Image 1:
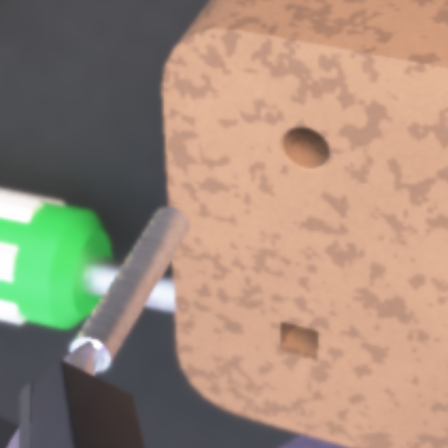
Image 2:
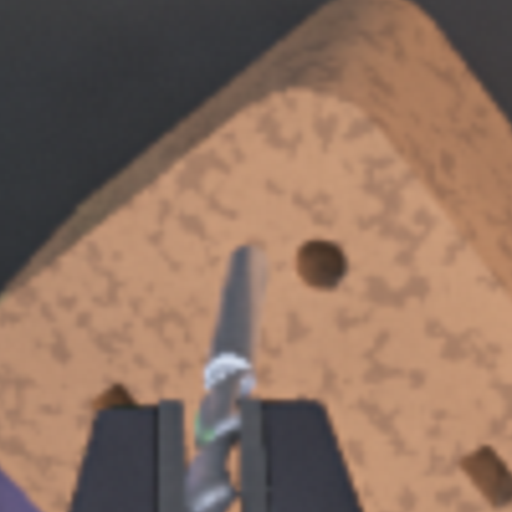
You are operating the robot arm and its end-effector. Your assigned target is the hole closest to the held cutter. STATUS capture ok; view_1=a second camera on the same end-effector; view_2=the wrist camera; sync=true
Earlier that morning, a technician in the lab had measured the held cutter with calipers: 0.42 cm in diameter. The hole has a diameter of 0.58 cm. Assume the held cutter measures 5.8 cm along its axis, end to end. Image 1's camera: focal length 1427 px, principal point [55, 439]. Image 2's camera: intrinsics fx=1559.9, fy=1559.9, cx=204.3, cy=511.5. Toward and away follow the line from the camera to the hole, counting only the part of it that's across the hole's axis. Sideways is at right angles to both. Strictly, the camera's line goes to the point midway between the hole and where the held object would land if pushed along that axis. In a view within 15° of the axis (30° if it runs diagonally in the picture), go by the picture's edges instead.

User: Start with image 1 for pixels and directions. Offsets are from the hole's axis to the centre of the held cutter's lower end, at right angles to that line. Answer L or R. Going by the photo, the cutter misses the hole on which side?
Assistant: L

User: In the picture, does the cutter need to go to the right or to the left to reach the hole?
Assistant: It needs to go to the right.

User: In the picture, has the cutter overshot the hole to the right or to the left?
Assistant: It has overshot to the left.

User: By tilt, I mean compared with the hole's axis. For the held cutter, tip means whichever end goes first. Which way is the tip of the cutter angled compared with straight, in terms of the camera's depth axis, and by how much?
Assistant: Away from the camera, 9.6°

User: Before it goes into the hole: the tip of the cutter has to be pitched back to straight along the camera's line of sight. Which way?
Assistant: Toward the lens
